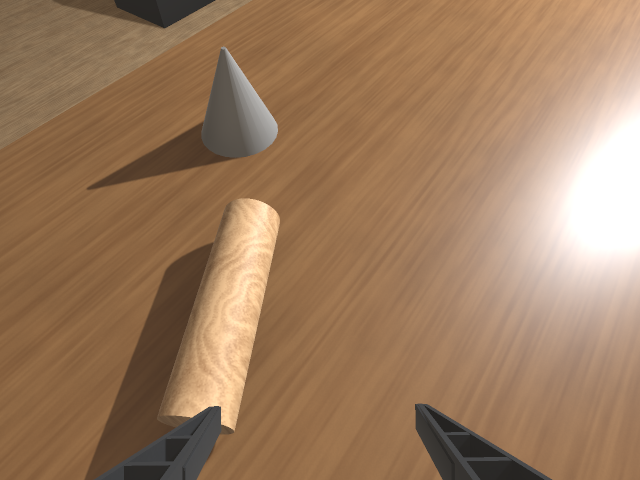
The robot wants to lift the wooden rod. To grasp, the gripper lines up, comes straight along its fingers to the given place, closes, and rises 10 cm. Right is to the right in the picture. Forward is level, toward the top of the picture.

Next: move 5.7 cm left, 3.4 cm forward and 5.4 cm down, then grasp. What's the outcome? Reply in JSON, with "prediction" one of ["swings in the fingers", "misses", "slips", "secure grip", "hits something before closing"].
{"prediction": "secure grip"}

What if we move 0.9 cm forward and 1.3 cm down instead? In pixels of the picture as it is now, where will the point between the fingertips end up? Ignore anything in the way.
(318, 400)

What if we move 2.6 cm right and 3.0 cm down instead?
(382, 434)

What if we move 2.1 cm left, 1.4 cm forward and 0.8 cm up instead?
(260, 370)

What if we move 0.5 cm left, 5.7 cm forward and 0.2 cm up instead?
(307, 276)

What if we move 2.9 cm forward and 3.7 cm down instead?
(318, 370)

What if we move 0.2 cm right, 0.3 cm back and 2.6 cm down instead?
(324, 440)

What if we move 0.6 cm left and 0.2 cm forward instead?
(302, 411)

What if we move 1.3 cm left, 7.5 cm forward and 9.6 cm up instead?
(269, 43)
